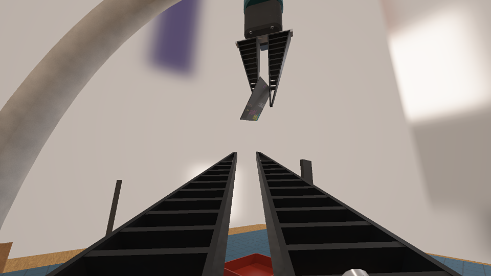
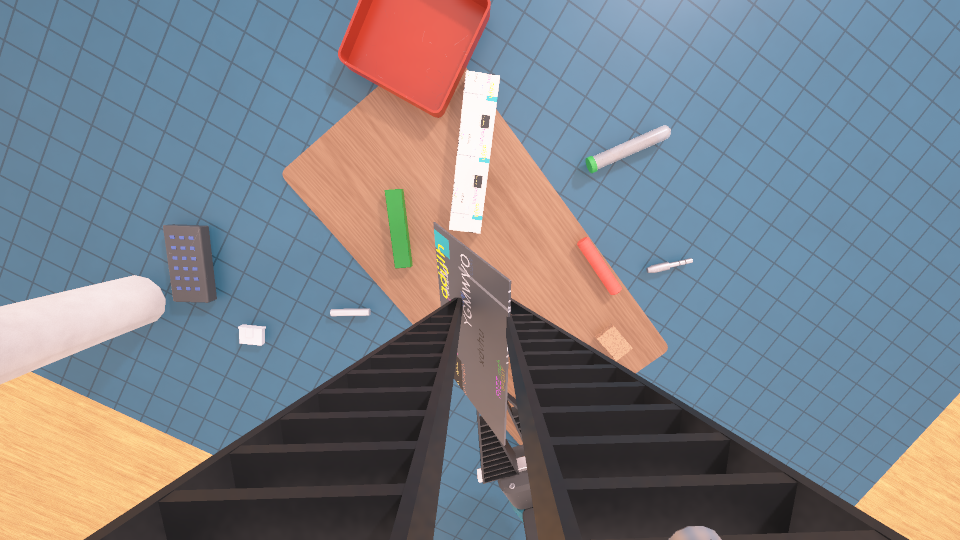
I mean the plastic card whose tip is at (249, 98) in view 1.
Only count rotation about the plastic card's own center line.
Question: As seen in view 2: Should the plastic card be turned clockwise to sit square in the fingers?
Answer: yes
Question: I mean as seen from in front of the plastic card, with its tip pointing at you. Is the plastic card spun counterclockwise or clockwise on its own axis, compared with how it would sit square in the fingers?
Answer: clockwise
